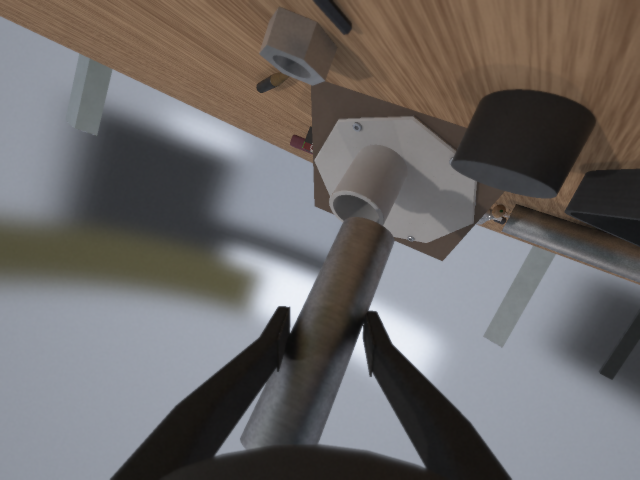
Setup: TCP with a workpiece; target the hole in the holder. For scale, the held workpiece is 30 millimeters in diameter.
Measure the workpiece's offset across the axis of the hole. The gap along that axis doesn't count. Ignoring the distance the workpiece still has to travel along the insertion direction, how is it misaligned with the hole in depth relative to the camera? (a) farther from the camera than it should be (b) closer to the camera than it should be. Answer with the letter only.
b
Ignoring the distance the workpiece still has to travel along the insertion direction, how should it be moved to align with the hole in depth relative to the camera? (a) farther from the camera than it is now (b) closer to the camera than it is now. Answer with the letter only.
a
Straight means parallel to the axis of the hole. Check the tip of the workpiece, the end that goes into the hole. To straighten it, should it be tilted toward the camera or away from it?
Away from it
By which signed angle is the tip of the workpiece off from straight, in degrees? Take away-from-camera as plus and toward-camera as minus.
-4°
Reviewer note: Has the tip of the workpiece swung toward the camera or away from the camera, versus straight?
The tip has swung 4° toward the camera.
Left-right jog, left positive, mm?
12 mm
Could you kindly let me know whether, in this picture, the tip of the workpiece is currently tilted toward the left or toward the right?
The tip is tilted toward the left.
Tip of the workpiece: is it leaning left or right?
Left.
